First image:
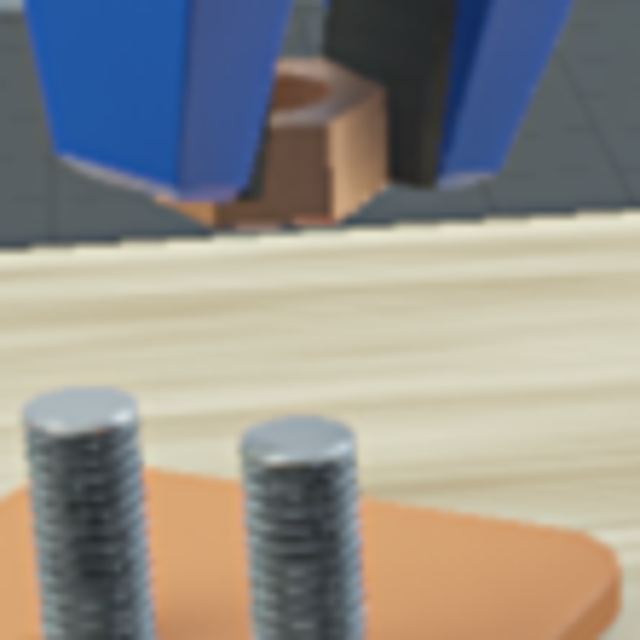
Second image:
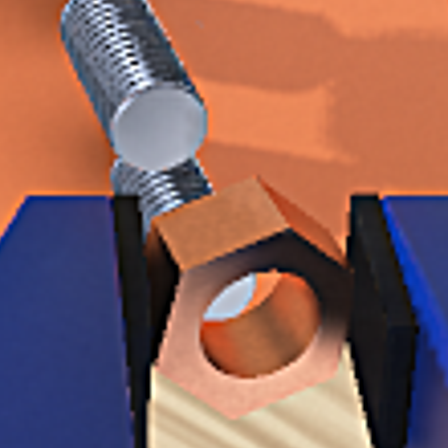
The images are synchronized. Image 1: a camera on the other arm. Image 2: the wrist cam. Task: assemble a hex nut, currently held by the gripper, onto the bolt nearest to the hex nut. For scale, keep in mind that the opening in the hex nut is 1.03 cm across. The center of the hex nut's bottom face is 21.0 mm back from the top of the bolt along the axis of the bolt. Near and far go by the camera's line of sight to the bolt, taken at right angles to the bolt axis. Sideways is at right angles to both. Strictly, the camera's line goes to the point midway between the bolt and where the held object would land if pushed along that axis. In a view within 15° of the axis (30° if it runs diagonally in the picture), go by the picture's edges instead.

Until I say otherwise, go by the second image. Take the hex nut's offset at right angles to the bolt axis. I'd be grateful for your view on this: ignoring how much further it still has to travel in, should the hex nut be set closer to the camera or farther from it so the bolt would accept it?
closer
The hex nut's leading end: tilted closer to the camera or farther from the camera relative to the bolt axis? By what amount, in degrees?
1 deg farther
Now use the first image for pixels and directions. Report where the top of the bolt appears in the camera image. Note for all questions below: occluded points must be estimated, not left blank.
[297, 435]
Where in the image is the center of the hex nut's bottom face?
[271, 192]
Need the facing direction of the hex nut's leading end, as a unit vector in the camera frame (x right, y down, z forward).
[-0.05, 0.92, 0.40]
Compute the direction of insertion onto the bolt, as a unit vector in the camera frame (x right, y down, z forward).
[-0.04, 0.93, 0.36]
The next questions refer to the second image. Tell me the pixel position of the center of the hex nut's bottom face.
[226, 268]
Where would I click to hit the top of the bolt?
[160, 130]
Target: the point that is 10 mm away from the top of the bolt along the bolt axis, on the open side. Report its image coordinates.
[189, 186]
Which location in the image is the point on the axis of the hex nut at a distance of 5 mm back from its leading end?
[246, 301]
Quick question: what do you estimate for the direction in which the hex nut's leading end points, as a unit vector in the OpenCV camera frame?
[-0.23, -0.42, 0.88]
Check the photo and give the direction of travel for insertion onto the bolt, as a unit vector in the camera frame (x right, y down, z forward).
[-0.21, -0.45, 0.87]
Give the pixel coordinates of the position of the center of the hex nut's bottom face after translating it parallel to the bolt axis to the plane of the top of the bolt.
[161, 141]
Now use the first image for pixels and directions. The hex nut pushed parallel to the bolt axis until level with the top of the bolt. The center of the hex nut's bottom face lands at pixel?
[285, 432]
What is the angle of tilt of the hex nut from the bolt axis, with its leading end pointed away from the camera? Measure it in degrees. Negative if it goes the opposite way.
2
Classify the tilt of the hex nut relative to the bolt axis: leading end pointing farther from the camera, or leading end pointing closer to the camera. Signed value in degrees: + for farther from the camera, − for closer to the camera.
2
